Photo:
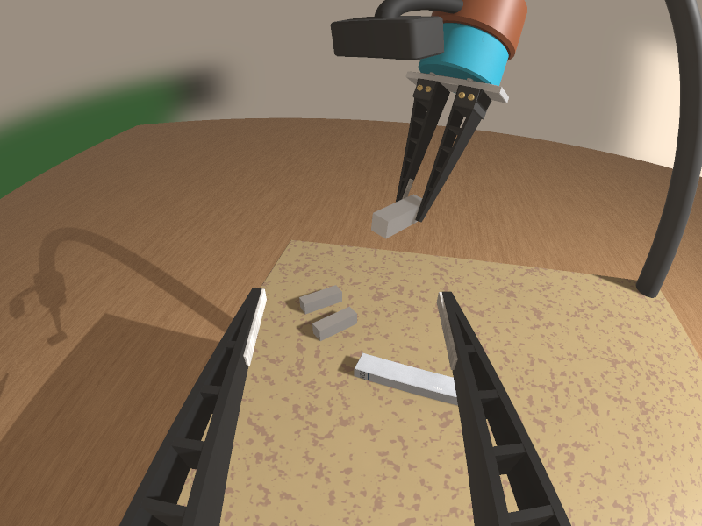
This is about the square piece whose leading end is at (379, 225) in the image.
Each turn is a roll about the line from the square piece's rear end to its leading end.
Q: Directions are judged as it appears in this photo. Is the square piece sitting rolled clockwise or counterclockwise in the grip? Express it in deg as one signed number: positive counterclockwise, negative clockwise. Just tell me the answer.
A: -6
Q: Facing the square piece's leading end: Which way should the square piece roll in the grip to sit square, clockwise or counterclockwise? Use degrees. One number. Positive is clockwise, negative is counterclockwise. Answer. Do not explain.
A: -6
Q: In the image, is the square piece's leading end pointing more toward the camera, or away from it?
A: Toward
